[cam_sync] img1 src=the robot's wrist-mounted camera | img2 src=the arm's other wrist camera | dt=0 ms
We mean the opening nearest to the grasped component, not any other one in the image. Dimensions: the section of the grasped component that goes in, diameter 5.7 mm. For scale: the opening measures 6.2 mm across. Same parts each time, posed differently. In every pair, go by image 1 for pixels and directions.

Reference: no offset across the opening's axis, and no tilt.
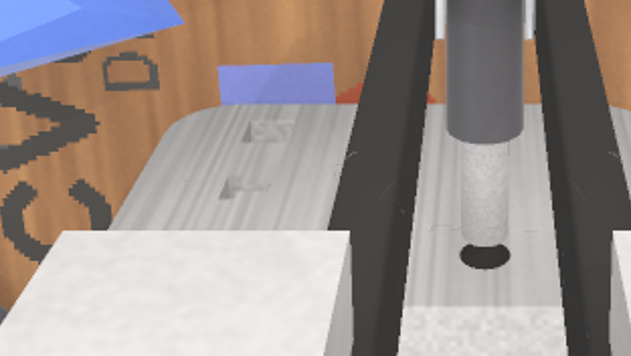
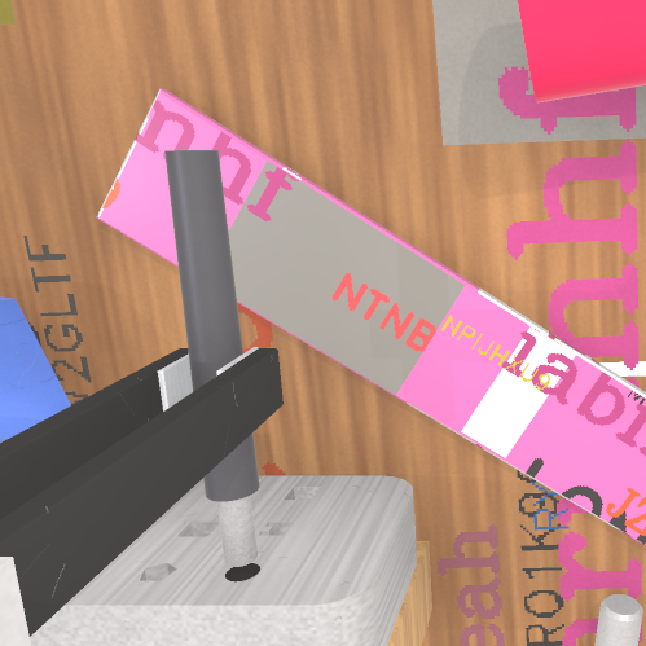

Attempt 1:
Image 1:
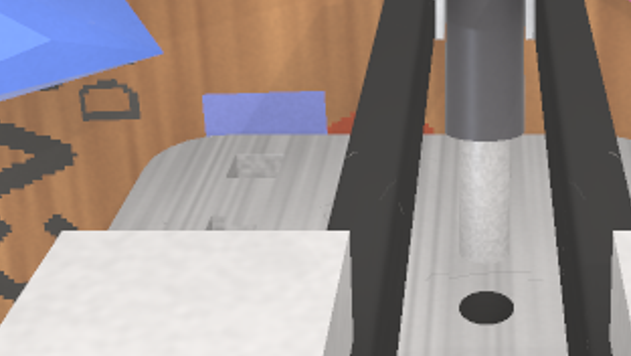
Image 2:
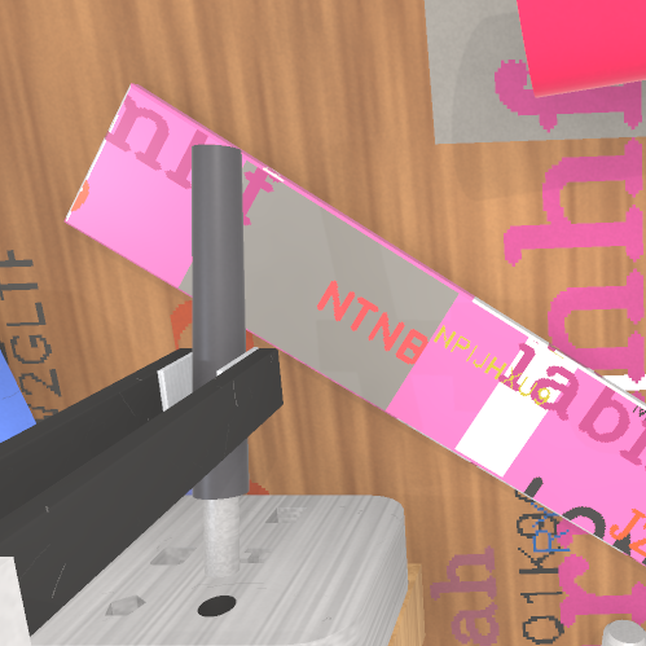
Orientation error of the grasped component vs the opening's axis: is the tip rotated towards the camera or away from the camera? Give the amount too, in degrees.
towards, 12°

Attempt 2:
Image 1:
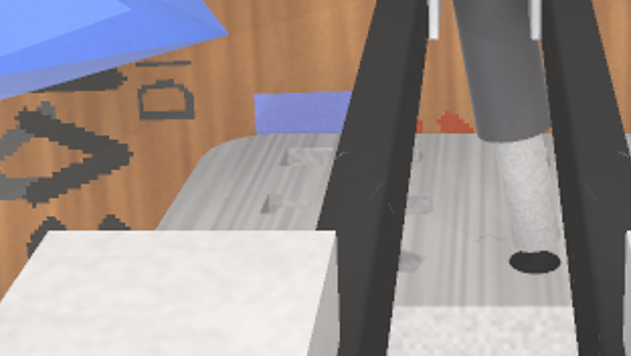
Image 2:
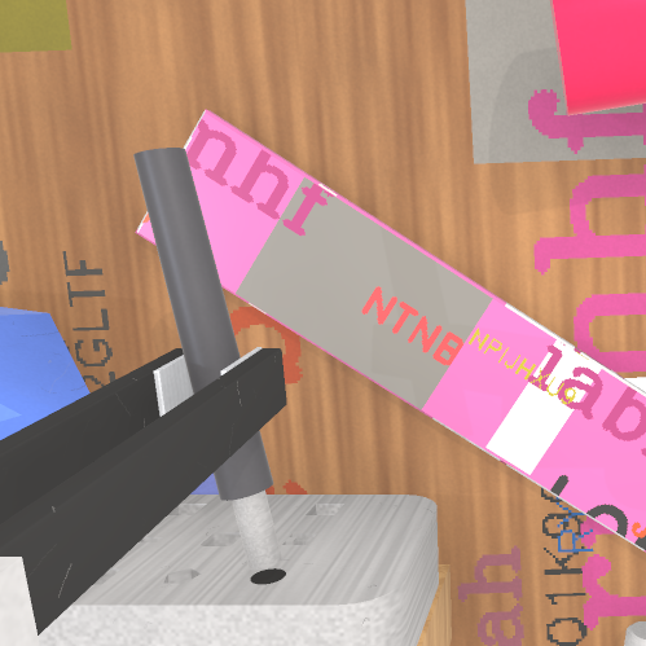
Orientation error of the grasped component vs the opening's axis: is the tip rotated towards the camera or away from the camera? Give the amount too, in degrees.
away, 1°

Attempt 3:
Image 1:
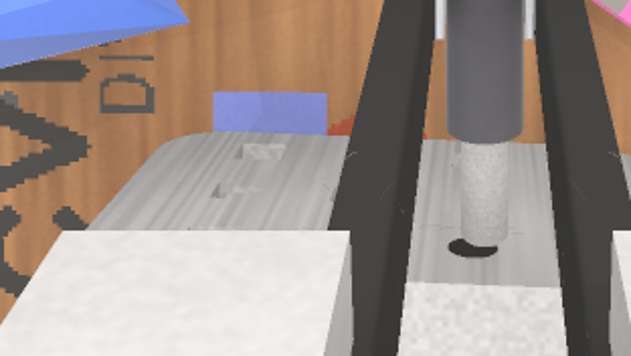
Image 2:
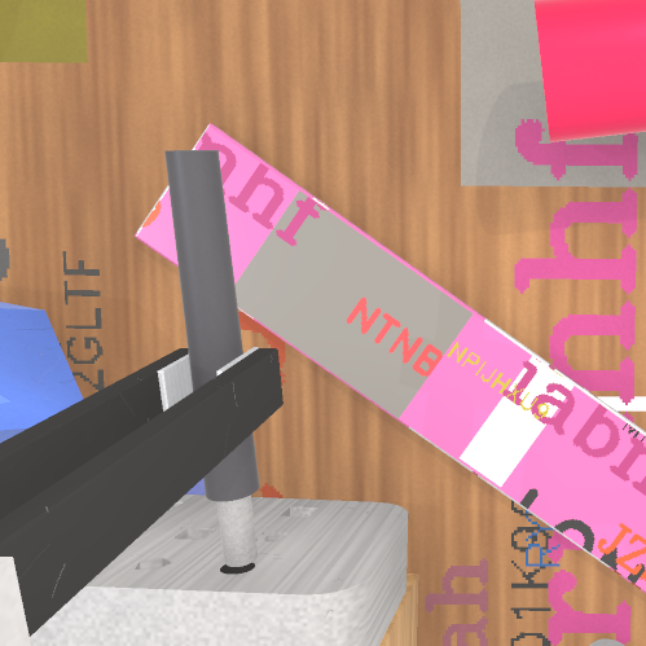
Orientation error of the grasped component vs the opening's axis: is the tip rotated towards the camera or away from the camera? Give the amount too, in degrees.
away, 10°

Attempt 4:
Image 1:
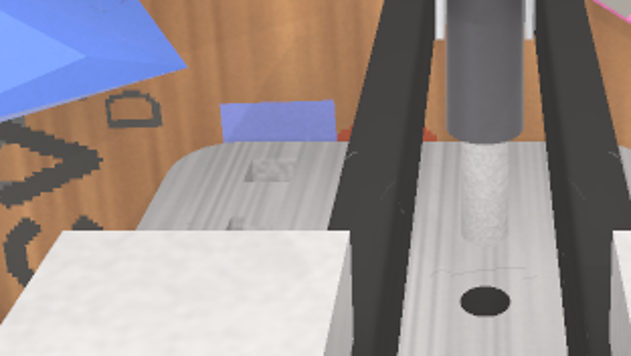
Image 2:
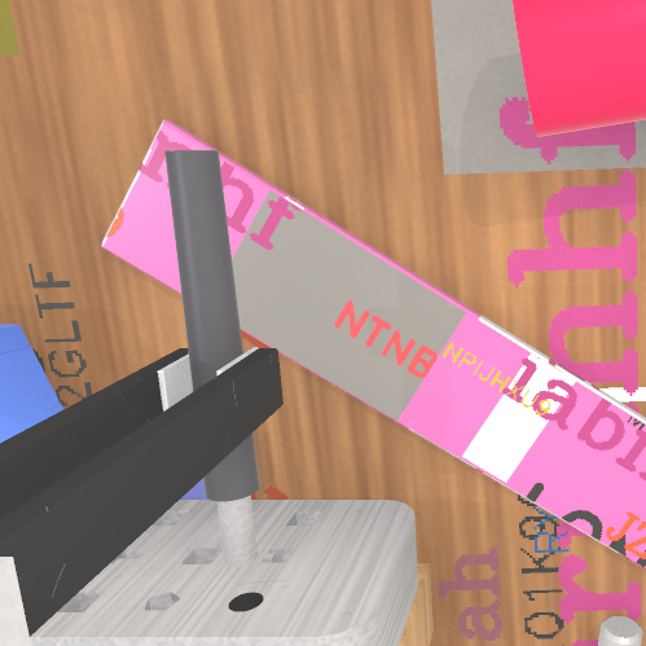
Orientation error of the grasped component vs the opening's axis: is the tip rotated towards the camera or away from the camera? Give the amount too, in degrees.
0°

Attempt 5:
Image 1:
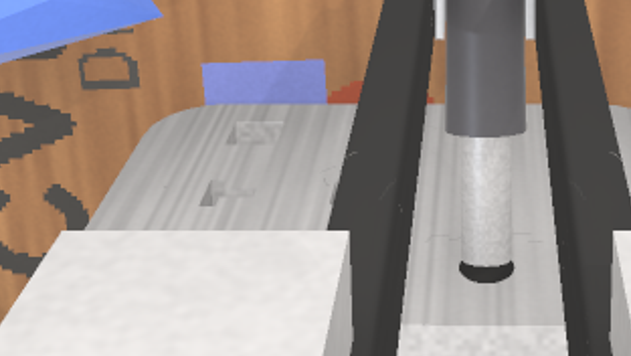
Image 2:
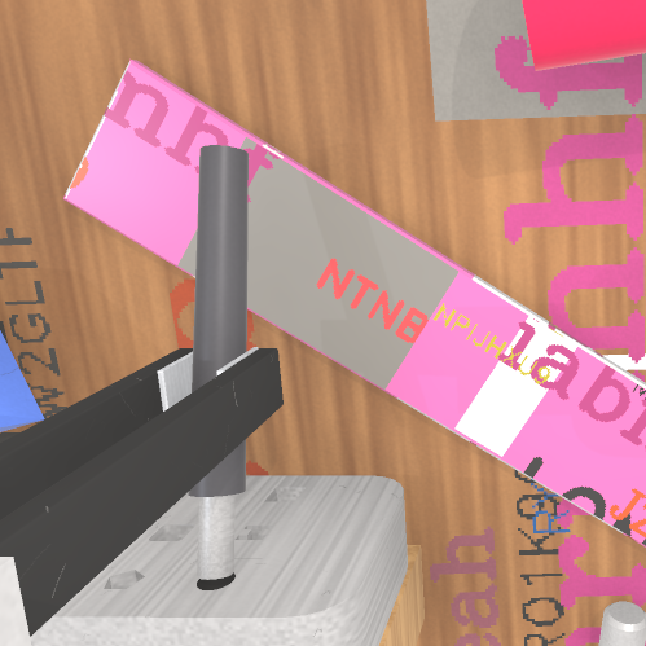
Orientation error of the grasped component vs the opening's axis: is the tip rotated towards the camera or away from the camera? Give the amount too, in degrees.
towards, 17°
